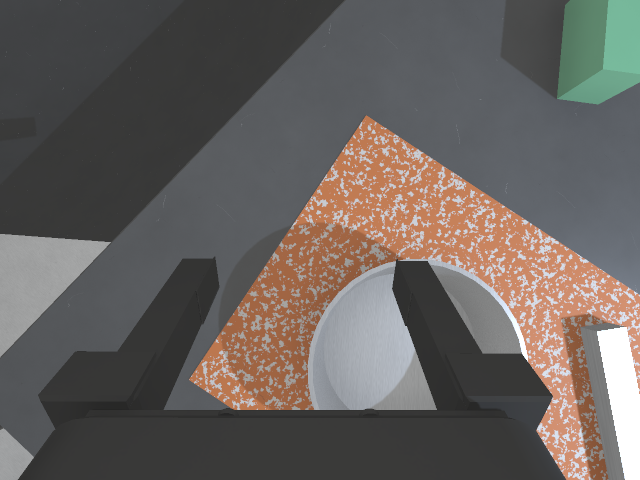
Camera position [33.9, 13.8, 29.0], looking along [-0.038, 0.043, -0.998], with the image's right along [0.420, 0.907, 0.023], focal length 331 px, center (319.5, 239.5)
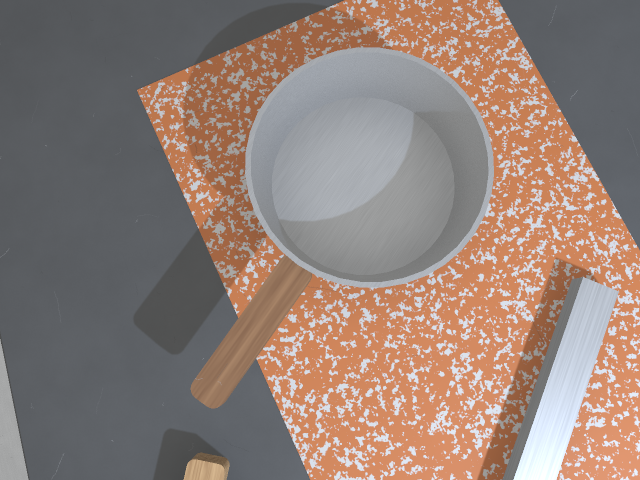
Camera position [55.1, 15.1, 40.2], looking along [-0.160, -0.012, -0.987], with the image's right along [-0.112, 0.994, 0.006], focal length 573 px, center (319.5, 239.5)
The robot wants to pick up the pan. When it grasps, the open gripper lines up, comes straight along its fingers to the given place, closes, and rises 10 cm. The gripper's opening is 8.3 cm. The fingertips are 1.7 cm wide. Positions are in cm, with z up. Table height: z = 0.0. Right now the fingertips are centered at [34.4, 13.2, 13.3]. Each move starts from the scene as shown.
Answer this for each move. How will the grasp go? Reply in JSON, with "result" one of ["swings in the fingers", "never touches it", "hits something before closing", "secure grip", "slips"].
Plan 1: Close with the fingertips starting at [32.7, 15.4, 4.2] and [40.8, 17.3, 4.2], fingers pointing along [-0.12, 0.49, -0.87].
{"result": "swings in the fingers"}
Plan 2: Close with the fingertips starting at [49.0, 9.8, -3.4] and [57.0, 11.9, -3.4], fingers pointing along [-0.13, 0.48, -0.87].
{"result": "hits something before closing"}
